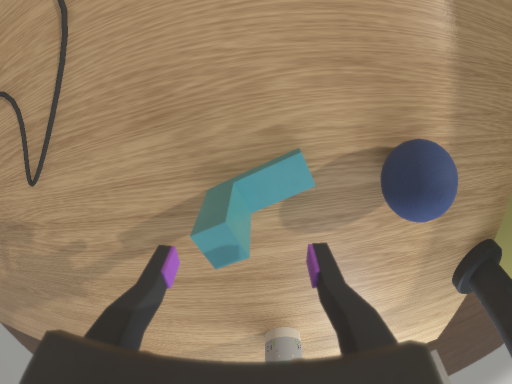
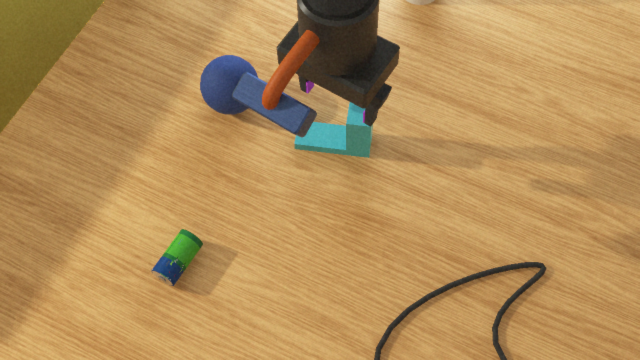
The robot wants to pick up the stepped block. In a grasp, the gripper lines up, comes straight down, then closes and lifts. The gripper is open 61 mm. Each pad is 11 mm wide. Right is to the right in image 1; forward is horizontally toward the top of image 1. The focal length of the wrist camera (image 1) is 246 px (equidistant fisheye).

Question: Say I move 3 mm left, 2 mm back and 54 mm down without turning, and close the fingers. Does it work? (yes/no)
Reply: no

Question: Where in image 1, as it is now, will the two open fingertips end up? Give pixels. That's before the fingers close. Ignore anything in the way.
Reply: (196, 203) and (288, 200)

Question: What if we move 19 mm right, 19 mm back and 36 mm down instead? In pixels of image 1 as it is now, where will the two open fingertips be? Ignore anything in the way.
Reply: (227, 240) and (323, 236)

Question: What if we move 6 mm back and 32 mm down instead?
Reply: (193, 227) and (296, 225)
